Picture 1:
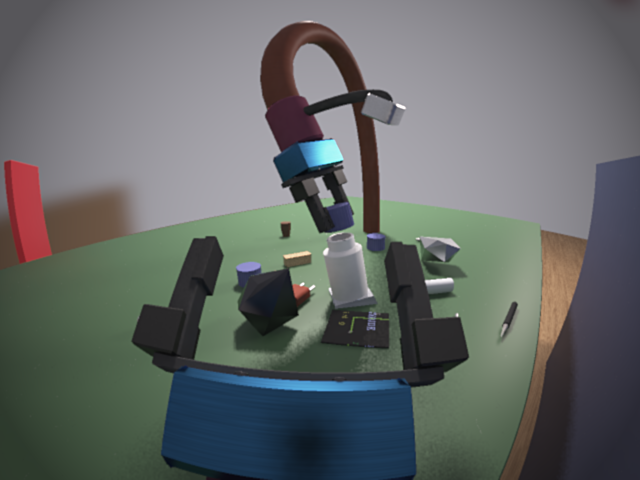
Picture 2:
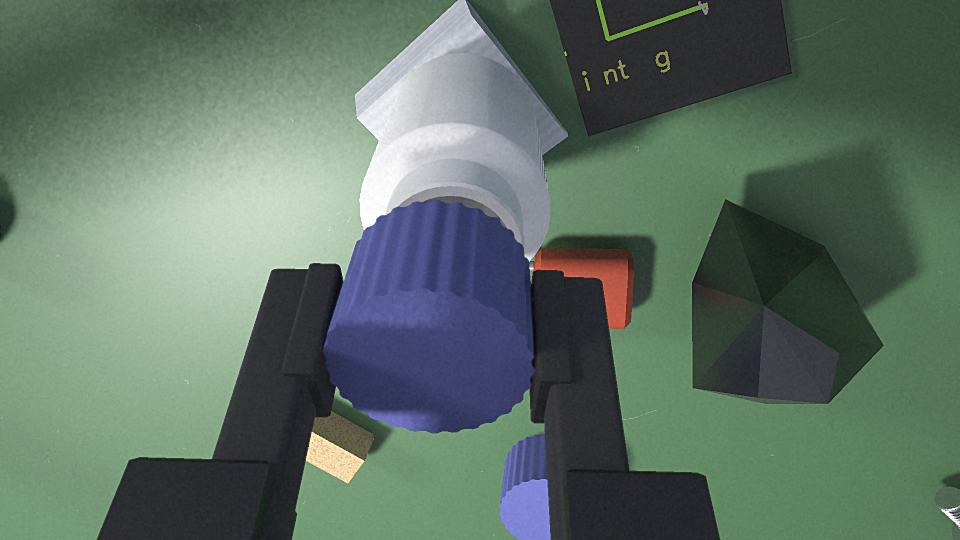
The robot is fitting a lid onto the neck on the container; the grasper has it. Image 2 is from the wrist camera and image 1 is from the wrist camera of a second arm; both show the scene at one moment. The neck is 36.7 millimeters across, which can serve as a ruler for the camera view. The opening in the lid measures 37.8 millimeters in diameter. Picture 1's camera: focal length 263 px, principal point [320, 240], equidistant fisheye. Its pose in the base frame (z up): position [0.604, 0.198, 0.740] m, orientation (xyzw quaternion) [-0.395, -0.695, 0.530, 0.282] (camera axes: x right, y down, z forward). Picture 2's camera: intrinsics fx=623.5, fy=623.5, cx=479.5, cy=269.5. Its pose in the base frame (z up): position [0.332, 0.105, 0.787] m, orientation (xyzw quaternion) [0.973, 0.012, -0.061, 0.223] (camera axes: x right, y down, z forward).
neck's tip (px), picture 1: [339, 236]
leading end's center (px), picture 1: [339, 227]
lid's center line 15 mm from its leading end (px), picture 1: [336, 217]
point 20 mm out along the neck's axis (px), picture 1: [337, 222]
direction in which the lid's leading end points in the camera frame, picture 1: [0.26, 0.94, 0.23]
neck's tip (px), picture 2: [451, 249]
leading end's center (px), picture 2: [440, 275]
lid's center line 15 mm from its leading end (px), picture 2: [435, 319]
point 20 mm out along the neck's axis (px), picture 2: [447, 296]
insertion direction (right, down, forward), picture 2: [0.01, -0.55, 0.83]
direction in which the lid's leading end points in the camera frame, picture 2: [0.03, -0.63, 0.78]
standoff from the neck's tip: 11.9 mm
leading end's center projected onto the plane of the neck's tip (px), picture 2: [443, 248]
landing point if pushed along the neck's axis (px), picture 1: [340, 236]
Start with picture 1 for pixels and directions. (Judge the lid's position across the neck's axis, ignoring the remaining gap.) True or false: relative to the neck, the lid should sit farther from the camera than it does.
False
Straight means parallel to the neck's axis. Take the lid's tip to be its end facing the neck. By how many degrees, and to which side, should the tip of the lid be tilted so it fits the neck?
4° to the left
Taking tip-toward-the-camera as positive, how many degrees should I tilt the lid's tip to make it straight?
-4 degrees
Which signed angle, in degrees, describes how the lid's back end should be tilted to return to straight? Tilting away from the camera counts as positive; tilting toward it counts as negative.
-4°
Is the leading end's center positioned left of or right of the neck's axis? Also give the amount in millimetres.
1.2 mm right
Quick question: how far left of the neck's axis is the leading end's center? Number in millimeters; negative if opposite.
-1.2
